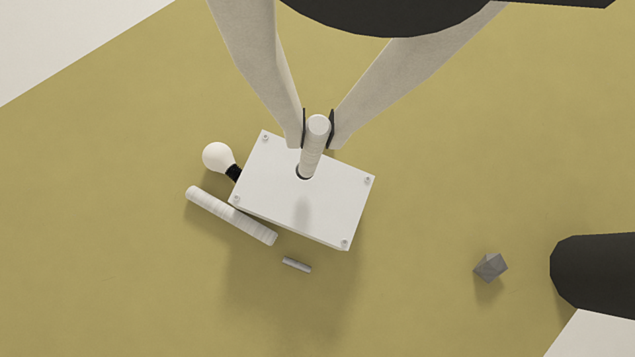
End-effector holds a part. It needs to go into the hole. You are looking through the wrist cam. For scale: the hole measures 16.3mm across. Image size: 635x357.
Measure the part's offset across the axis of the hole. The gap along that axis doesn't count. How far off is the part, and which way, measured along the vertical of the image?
2.9 mm toward the bottom
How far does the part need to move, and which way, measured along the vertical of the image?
2.9 mm toward the top
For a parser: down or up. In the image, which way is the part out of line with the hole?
down
